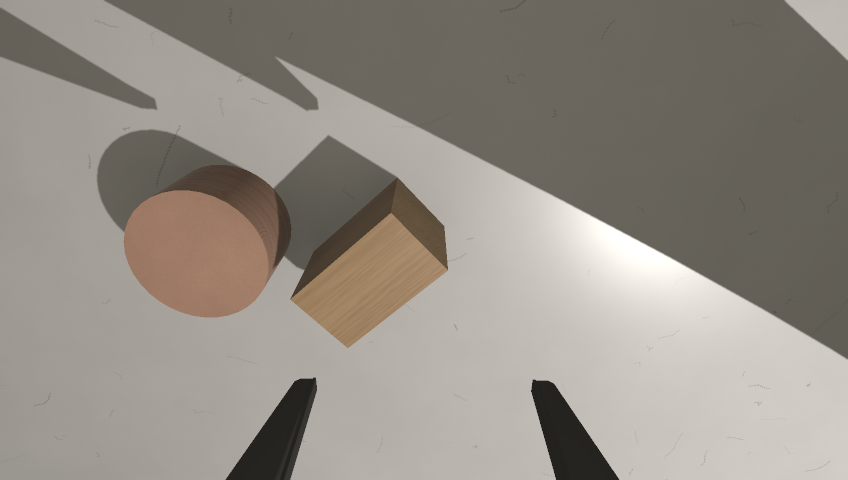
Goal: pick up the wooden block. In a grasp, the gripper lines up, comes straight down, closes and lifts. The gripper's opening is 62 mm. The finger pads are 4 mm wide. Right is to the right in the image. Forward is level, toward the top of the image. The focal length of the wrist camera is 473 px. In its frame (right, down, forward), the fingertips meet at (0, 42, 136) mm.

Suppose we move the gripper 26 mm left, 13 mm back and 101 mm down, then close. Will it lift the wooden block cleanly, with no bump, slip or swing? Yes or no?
Yes
